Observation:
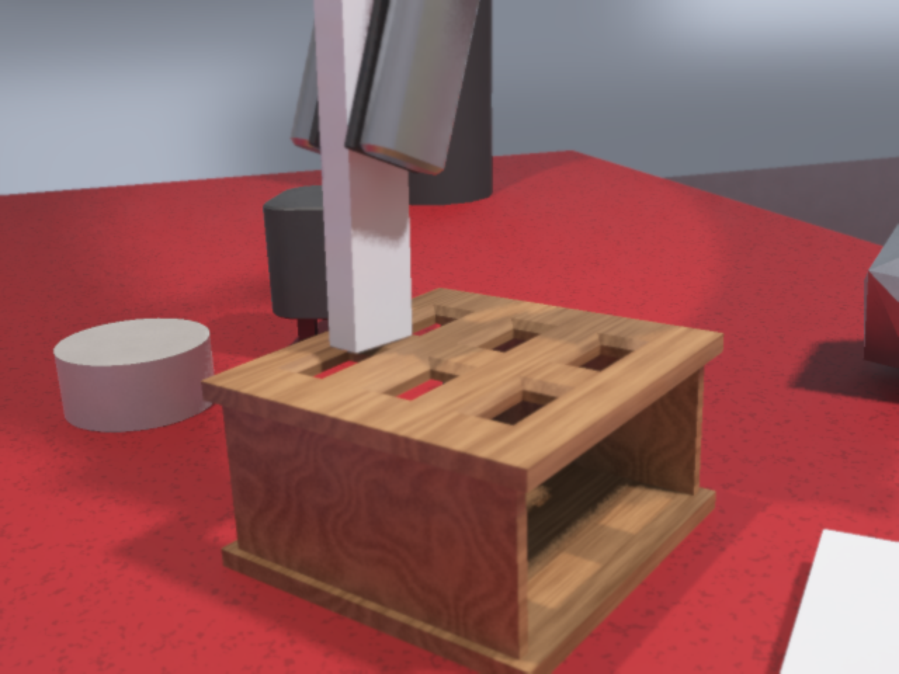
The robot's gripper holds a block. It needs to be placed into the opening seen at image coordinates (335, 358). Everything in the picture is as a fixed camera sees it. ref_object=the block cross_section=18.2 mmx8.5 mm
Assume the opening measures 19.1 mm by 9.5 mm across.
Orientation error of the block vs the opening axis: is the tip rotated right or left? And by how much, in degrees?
1.6 deg left

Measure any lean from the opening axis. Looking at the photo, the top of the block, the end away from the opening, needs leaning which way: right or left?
left

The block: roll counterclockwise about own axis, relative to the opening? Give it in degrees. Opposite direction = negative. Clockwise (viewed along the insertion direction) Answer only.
-4.5

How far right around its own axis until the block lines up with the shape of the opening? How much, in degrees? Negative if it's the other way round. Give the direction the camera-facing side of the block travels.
4.5

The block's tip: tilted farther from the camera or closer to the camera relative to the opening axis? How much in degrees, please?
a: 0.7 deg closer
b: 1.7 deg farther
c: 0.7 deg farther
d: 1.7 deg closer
d
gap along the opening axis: 1 mm
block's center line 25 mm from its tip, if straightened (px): (364, 235)
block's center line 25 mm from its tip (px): (367, 235)
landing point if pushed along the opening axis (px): (371, 343)
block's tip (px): (371, 341)

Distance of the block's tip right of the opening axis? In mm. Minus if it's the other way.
8

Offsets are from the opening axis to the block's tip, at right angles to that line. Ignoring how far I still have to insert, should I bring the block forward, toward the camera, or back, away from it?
I should bring it forward.

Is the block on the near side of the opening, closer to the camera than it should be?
No
